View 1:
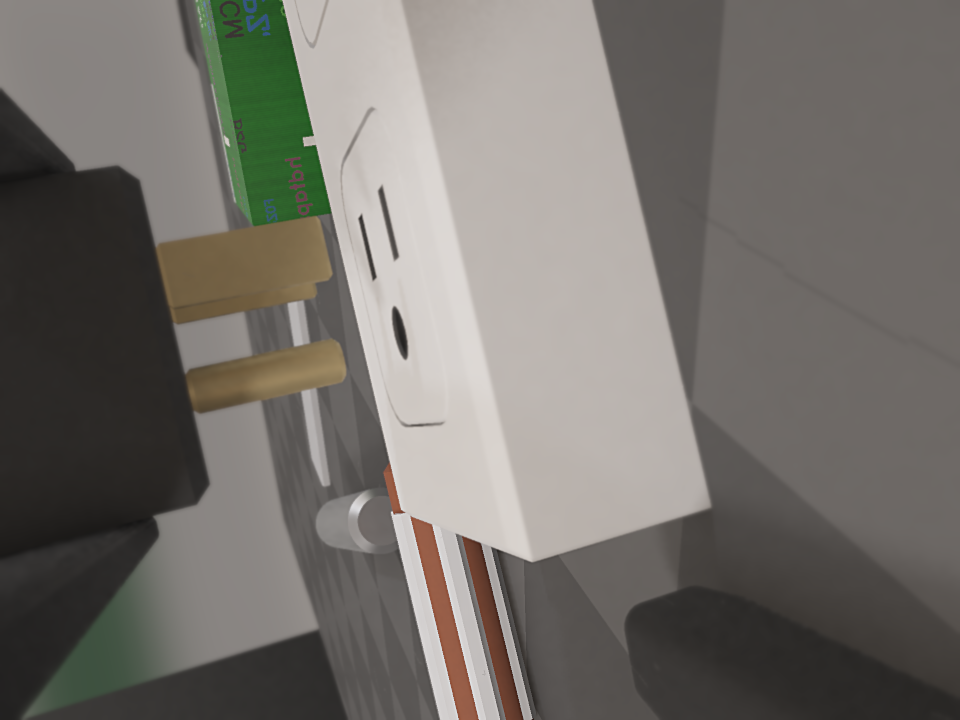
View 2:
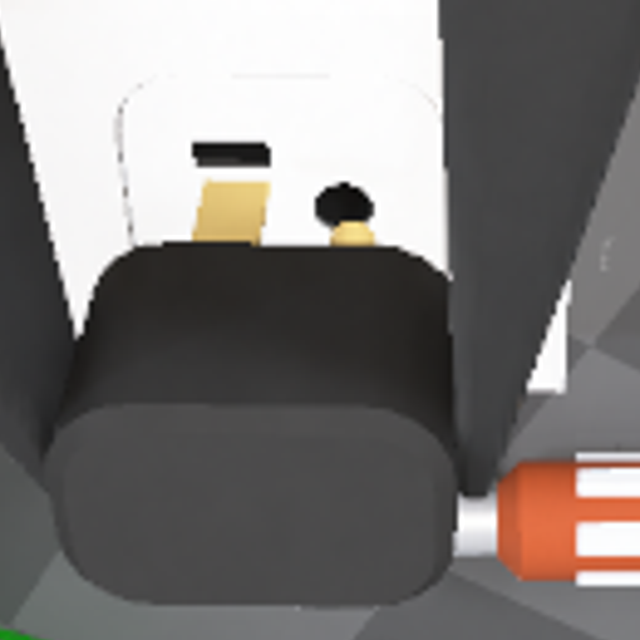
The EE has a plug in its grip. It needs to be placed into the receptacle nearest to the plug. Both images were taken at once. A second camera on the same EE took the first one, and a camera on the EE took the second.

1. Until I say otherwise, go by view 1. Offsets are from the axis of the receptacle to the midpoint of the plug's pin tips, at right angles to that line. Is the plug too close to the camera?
Yes.
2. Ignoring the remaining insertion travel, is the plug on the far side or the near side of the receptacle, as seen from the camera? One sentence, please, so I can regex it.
It is on the near side.
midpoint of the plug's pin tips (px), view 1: [328, 305]
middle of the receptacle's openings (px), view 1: [387, 281]
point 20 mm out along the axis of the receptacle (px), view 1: [203, 317]
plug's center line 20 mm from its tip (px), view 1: [134, 344]
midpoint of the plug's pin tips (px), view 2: [294, 238]
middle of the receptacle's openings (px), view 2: [286, 208]
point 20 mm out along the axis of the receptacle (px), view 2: [268, 323]
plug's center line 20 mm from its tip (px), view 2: [276, 360]
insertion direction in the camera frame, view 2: [0.01, -0.66, 0.76]
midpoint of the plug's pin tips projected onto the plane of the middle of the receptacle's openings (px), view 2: [300, 199]
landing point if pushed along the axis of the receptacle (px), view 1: [392, 293]
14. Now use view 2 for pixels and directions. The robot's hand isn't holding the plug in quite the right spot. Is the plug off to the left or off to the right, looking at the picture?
It's off to the right.
